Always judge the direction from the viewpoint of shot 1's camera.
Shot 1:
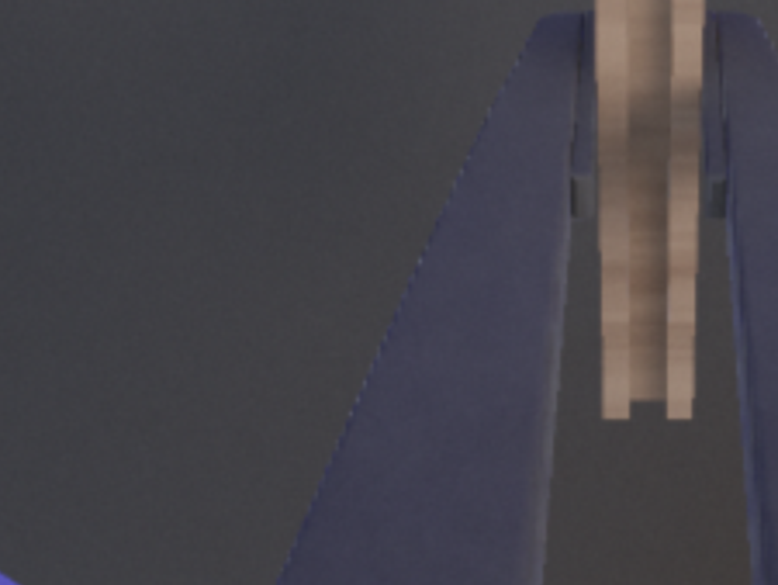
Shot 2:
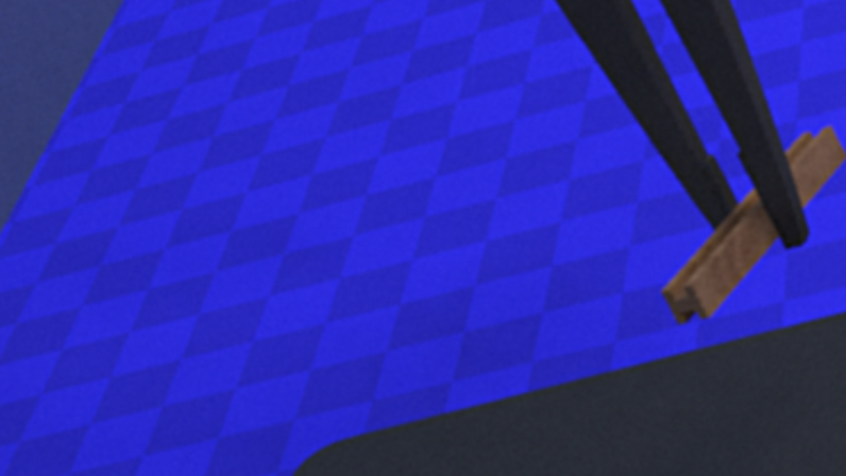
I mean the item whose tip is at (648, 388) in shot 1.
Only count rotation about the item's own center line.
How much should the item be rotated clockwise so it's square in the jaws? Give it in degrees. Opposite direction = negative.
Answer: 0
